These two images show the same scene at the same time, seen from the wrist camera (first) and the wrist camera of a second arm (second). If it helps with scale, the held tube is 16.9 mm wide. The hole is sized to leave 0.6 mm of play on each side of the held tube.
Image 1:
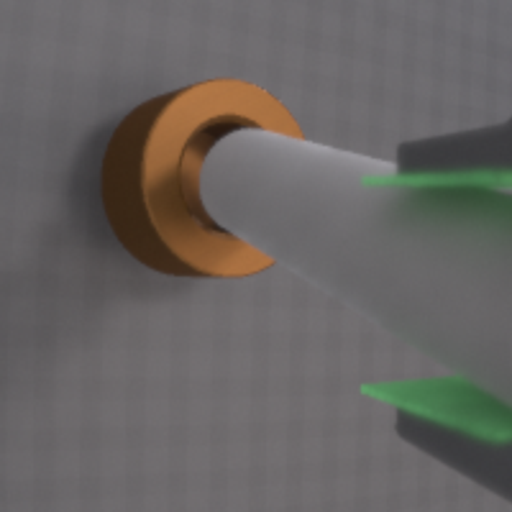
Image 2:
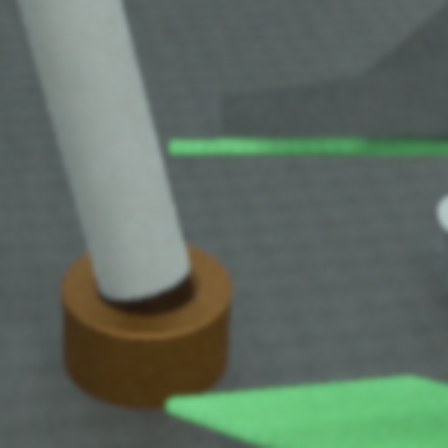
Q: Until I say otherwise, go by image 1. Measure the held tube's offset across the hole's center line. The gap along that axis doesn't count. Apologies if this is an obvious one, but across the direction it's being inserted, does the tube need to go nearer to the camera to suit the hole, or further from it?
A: nearer

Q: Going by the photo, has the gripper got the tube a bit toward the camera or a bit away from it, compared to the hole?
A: A bit away from the camera, 1.3 mm.
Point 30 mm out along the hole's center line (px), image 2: (149, 143)
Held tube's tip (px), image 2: (144, 276)
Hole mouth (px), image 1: (233, 177)
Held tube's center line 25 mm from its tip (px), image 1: (305, 205)
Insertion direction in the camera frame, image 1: [-0.68, 0.05, 0.73]
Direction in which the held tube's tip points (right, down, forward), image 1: [-0.47, -0.15, 0.87]
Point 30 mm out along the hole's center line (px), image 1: (347, 160)

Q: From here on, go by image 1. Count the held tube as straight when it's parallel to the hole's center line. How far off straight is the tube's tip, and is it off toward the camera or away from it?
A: 16°, away from the camera

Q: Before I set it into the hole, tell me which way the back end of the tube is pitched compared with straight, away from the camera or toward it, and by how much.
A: Toward the camera by 16°
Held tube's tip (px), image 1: (250, 181)
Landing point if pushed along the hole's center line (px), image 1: (241, 183)
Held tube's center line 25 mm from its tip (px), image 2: (110, 152)

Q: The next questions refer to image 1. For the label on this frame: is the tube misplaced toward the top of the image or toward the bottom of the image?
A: Bottom

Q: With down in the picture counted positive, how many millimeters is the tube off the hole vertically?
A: 1.1 mm
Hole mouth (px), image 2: (147, 284)

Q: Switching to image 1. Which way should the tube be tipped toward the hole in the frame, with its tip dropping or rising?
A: dropping

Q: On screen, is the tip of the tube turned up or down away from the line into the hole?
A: up
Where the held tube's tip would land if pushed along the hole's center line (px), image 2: (144, 289)

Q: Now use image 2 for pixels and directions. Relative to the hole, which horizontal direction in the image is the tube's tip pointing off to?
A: Right

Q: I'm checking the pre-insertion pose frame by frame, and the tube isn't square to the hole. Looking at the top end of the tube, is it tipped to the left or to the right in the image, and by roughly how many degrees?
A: To the left, about 15°

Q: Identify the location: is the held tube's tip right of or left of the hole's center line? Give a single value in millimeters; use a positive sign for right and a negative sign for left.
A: -0.5

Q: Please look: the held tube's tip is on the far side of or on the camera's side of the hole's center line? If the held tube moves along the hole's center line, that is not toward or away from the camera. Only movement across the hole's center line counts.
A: Camera's side

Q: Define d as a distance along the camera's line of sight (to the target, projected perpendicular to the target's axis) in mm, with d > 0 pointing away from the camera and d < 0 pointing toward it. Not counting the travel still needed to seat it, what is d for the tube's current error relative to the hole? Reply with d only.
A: -1.7
